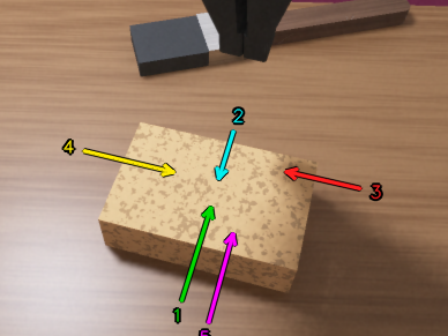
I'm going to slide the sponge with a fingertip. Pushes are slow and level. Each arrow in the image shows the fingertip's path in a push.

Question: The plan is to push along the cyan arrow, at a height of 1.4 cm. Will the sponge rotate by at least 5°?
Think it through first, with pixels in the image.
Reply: The push goes from (233, 131) to (218, 178).
In the image, it goes mostly down.
The center of mass is at (211, 204).
The push's line passes through the center of mass.
Pushing down, through the center of mass, slides it with almost no turn.
Answer: No.
